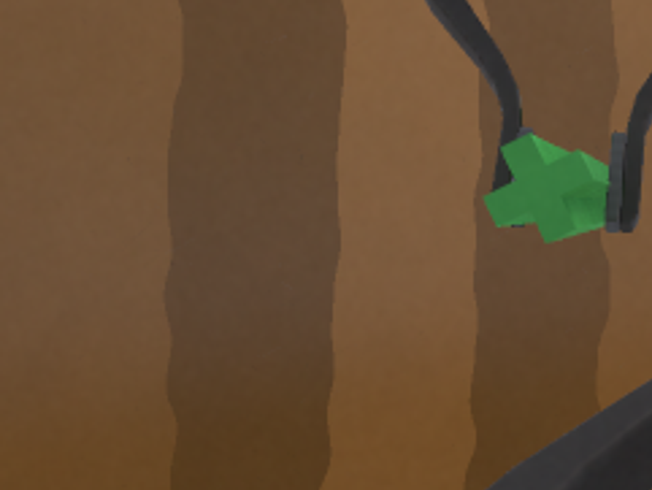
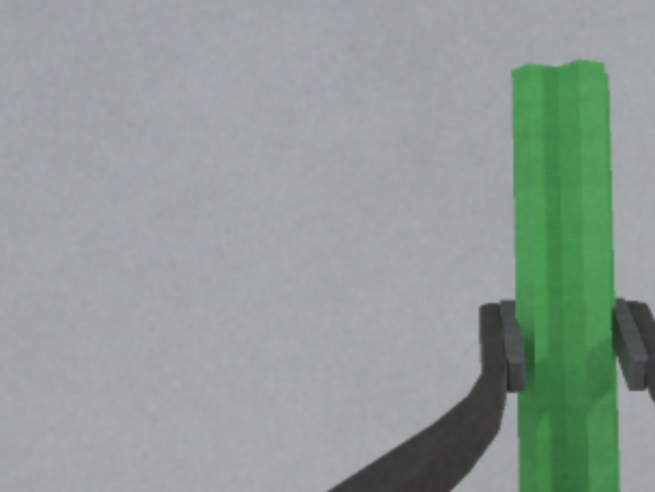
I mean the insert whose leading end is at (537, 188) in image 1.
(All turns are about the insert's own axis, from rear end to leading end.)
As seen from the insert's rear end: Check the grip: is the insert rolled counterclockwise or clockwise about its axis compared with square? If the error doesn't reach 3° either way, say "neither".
Clockwise
